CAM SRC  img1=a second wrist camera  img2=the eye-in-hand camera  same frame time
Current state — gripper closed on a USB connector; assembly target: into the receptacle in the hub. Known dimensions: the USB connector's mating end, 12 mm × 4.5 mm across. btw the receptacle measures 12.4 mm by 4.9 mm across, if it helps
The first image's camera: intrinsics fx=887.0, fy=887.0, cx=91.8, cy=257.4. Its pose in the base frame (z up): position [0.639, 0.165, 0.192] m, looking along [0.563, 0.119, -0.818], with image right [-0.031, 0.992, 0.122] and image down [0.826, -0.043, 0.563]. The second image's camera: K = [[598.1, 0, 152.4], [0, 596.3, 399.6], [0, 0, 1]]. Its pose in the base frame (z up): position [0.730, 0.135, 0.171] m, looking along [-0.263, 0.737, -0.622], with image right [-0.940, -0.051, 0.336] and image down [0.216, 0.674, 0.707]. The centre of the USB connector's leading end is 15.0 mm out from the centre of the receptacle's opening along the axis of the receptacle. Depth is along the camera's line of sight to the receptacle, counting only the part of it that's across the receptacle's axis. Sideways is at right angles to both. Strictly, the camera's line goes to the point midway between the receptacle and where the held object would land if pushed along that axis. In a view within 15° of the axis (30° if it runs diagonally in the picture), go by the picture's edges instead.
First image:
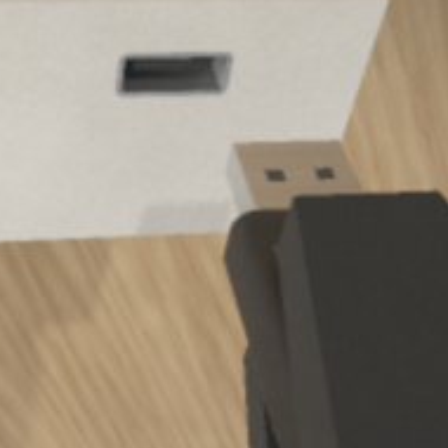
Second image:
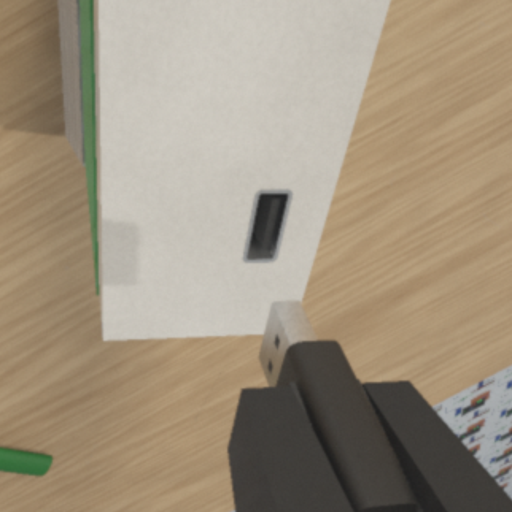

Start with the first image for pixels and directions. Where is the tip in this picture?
(281, 155)
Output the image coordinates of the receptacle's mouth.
(174, 74)
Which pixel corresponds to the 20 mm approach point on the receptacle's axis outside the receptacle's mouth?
(207, 189)
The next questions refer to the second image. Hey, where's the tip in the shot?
(277, 329)
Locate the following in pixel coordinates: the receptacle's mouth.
(266, 227)
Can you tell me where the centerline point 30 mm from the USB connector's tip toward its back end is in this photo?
(341, 484)
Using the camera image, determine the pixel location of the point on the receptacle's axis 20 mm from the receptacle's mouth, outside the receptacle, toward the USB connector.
(300, 303)
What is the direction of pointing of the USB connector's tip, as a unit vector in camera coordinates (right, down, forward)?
[-0.13, -0.74, 0.66]
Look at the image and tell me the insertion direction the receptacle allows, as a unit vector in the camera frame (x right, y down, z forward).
[-0.12, -0.74, 0.67]
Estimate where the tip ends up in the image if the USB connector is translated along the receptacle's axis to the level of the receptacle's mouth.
(256, 273)
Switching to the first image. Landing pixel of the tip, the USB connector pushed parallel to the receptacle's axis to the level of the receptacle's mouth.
(249, 73)
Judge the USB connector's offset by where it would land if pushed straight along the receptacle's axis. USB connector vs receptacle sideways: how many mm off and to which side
8 mm, right
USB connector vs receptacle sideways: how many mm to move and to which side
8 mm, left
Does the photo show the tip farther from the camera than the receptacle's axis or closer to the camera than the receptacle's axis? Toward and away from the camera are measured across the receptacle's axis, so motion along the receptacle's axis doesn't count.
farther
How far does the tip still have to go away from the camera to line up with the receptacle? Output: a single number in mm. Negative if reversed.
-4
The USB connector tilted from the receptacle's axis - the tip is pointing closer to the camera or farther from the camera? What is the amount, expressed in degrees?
farther, 1 degree
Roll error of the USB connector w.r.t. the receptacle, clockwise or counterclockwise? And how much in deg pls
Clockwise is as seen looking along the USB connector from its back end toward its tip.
0 degrees
